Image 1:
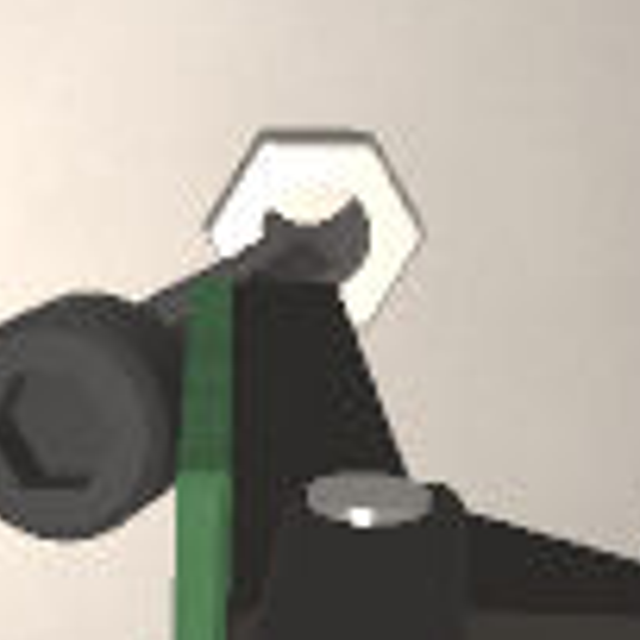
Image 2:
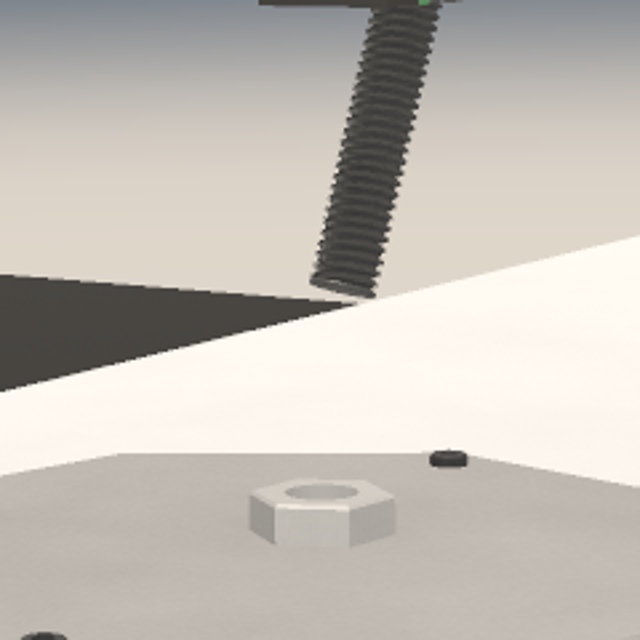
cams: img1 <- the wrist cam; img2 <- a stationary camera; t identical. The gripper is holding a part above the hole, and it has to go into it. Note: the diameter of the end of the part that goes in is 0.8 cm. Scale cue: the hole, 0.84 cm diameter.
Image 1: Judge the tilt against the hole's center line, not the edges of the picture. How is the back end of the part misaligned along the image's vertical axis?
Tilted up
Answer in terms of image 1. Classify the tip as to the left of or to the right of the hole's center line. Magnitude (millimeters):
2.5 mm left
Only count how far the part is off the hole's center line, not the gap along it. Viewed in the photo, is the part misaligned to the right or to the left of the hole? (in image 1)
Left
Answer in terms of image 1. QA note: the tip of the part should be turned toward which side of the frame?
Left
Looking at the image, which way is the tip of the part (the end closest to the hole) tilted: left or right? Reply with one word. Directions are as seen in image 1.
right
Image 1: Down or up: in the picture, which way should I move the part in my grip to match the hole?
down
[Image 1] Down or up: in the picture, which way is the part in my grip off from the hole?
up
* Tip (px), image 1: [287, 291]
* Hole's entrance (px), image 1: [315, 235]
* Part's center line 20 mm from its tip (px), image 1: [187, 350]
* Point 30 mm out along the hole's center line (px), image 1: [328, 335]
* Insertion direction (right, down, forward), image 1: [-0.03, -0.23, 0.97]
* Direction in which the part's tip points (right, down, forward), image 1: [0.28, -0.17, 0.94]
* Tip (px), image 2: [341, 291]
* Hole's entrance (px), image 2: [321, 492]
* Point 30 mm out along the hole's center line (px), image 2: [319, 226]
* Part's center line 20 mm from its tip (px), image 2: [381, 116]
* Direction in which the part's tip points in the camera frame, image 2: [-0.22, 0.97, -0.04]
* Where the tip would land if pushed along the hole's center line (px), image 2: [343, 489]
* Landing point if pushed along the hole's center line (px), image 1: [282, 220]
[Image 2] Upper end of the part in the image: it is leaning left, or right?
right
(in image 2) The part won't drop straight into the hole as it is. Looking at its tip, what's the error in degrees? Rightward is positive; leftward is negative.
-13°
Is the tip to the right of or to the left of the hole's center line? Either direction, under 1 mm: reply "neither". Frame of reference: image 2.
Right
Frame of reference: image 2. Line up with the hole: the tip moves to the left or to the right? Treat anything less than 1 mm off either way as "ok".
Left
